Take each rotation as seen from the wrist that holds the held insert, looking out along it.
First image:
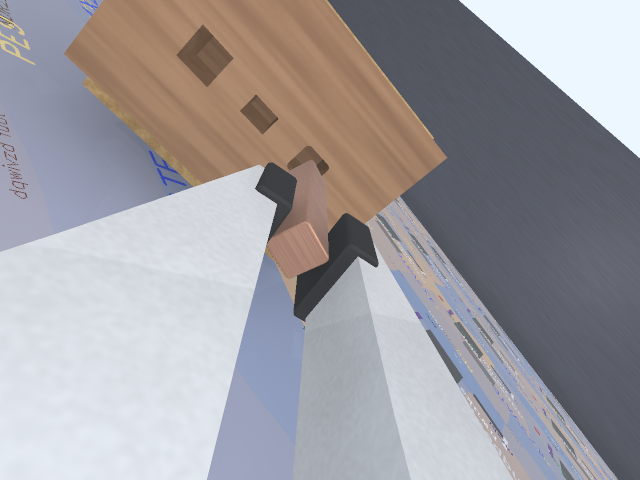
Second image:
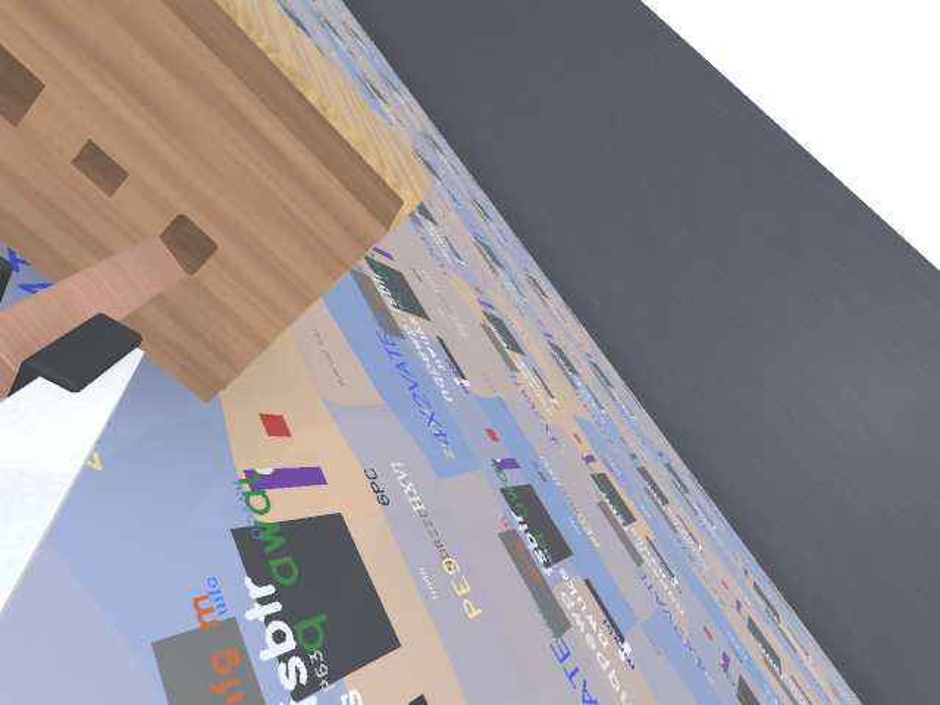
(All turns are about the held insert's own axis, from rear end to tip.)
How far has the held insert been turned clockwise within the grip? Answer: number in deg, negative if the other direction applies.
28
